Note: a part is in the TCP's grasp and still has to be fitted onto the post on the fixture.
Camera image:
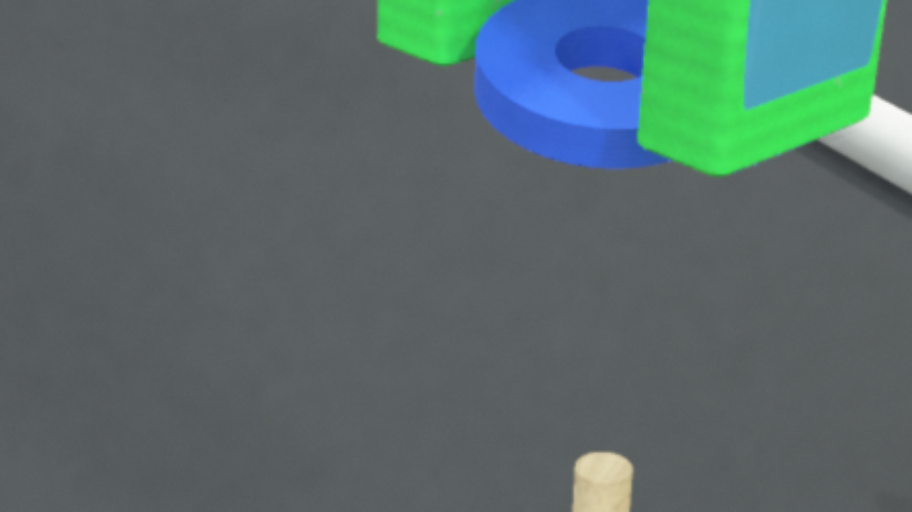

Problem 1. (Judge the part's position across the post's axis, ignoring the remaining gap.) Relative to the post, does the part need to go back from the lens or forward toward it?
Forward toward the lens, 2.0 mm.
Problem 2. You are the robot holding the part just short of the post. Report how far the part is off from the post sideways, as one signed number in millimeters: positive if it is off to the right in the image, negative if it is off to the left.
-2.6 mm
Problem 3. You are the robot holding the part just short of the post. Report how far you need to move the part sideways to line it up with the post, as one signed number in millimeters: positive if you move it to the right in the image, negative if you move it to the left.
+2.6 mm
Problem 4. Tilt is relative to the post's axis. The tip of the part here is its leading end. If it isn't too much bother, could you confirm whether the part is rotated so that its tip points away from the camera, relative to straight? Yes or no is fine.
Yes
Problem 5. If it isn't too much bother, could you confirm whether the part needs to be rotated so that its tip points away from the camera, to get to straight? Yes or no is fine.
No
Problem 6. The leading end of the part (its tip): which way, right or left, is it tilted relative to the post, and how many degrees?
Left, 2°
